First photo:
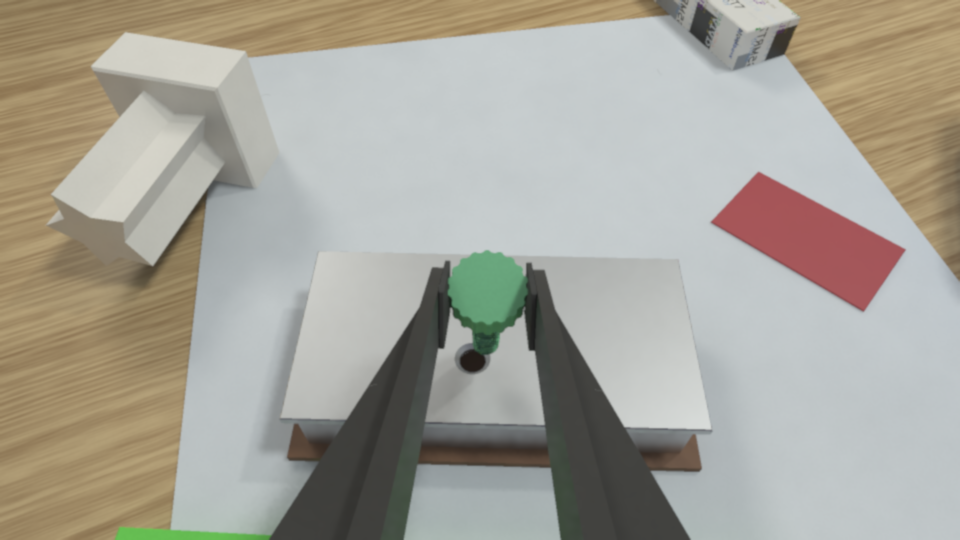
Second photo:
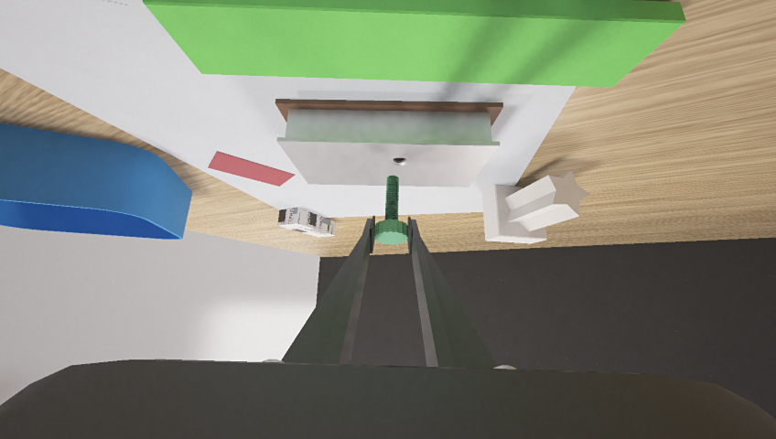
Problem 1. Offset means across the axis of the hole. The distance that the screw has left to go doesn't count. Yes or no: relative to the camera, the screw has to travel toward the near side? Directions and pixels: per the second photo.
No
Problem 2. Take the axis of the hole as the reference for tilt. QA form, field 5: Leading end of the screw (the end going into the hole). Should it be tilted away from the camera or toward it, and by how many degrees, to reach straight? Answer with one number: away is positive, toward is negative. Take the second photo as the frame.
-11°
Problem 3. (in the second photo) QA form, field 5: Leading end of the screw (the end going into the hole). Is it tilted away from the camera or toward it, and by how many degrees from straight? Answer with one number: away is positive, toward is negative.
11°
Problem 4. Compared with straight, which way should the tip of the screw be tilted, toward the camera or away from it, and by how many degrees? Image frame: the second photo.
Toward the camera, 11°
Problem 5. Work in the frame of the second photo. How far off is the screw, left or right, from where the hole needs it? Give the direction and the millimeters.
4.0 mm left
